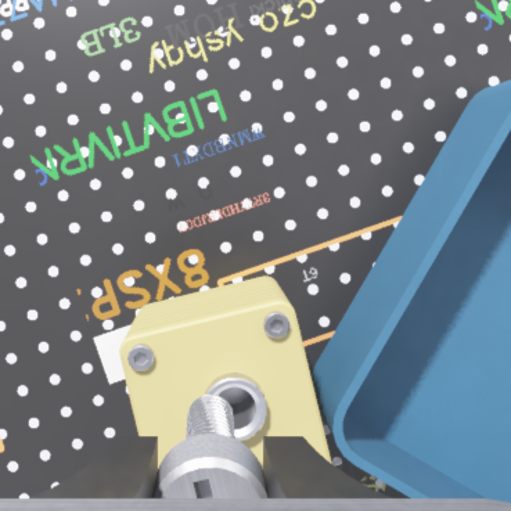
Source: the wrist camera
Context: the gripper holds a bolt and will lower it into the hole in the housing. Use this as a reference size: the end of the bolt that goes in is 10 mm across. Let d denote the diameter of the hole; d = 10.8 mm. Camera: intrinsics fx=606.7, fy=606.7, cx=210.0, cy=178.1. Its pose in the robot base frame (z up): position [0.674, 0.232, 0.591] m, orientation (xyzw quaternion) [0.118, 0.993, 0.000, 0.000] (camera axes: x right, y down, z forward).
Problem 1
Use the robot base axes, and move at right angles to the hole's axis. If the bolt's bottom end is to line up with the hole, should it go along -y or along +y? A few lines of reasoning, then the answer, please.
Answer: Move right ≈ 5.7 mm, along [-0.98, 0.18, 0.00]
Move farther from the camera ≈ 7.0 mm, along [0.18, 0.98, 0.00]
y: 5.7 × 0.18 + 7.0 × 0.98 = 7.9 mm
Answer: +y
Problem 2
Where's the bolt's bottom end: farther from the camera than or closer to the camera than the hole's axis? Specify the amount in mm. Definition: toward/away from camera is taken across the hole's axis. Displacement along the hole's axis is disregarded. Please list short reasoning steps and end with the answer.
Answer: Leading end at (210, 415), hole at (234, 410)
Gap along the axis ≈ 20.4 mm
Pushed straight in, it lands at (210, 383)
Its miss has a component of 28.3 px closer to the camera
Scale that way ≈ 4.04 px/mm
Offset = 28.3 / 4.04 = 7.0 mm
Answer: 7.0 mm closer
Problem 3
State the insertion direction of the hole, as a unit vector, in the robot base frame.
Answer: [0.00, 0.00, -1.00]
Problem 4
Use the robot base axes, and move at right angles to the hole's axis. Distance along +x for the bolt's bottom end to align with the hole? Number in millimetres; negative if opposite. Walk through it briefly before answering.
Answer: Move right ≈ 5.7 mm, along [-0.98, 0.18, 0.00]
Move farther from the camera ≈ 7.0 mm, along [0.18, 0.98, 0.00]
x: 5.7 × -0.98 + 7.0 × 0.18 = -4.3 mm
Answer: -4.3
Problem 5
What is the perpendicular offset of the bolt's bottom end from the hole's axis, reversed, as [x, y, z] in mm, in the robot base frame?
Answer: [-4.3, 7.9, 0.0]
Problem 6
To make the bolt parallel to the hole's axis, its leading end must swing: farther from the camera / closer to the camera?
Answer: farther
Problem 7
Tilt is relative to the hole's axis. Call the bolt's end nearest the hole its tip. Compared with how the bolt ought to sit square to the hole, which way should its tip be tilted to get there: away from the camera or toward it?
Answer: Away from the camera
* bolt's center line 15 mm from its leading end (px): (210, 451)
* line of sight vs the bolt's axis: 25 degrees
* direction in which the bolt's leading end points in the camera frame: [0.00, -0.07, 1.00]
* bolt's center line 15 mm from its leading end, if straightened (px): (210, 446)
